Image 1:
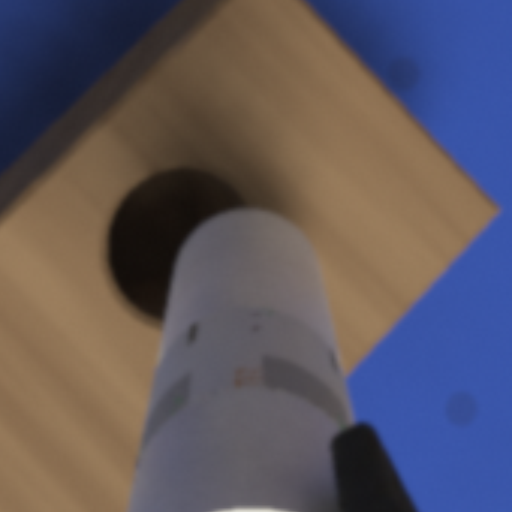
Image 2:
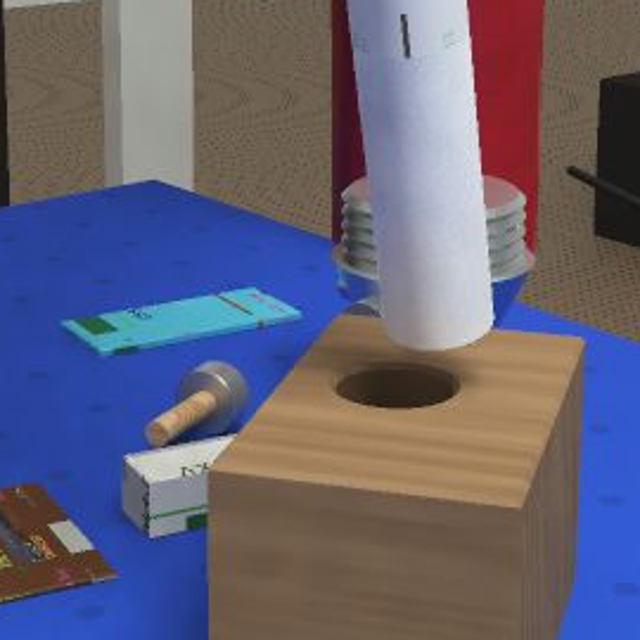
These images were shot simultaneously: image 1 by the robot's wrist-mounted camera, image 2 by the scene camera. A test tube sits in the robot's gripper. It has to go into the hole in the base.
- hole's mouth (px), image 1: (183, 245)
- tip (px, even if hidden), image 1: (247, 281)
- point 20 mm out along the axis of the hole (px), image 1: (206, 259)
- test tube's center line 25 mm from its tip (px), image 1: (248, 322)
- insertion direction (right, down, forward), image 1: [-0.21, 0.11, 0.97]
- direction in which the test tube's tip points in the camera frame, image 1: [-0.01, 0.02, 1.00]
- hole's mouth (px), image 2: (394, 384)
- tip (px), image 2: (439, 325)
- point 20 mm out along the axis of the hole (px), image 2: (396, 291)
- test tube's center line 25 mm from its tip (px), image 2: (428, 216)
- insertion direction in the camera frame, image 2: [-0.01, 0.97, 0.22]
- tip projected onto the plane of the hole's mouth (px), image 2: (437, 384)
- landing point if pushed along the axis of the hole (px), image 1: (231, 272)
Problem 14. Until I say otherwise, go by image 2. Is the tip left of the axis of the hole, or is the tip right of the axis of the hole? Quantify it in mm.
8.8 mm right
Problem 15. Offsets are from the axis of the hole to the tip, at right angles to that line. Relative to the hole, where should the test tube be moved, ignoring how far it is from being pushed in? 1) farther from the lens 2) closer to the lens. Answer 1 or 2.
2
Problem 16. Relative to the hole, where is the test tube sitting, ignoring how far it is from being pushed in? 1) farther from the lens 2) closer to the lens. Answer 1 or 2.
1
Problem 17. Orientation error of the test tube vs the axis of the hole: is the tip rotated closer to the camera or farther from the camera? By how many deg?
11° farther
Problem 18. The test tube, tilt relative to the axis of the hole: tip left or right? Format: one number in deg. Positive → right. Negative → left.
6
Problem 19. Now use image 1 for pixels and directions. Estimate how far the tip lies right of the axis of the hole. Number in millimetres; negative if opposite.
7.7
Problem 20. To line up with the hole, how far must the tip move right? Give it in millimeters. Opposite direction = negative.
-7.7
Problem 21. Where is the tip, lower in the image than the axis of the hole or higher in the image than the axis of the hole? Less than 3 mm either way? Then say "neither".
lower
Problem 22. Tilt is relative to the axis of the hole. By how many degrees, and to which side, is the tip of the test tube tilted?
11° to the right
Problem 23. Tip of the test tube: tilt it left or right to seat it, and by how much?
Left by 11°
